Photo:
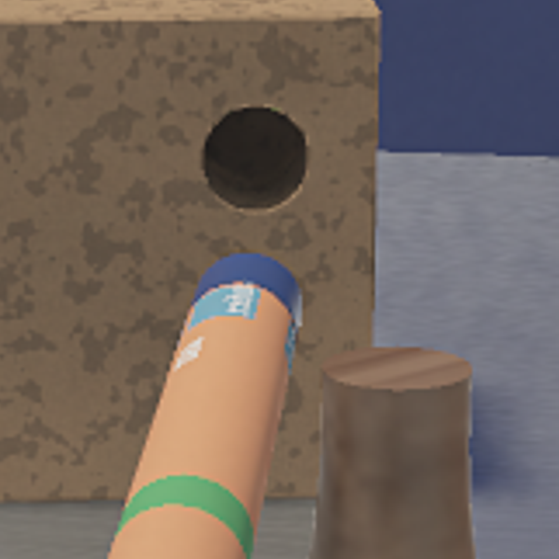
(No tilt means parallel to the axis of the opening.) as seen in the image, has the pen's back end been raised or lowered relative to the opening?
it's been lowered.
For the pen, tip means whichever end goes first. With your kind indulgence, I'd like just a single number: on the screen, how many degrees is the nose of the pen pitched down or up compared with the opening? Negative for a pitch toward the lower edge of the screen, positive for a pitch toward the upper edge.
+5°
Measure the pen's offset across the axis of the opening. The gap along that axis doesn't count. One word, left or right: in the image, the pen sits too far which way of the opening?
left
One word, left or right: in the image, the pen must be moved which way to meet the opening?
right
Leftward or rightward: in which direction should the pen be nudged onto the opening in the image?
Rightward
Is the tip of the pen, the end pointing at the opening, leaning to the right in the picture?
Yes
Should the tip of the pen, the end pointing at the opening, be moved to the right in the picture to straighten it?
No
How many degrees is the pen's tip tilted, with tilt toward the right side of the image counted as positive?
8°
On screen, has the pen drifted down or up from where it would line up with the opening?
Down
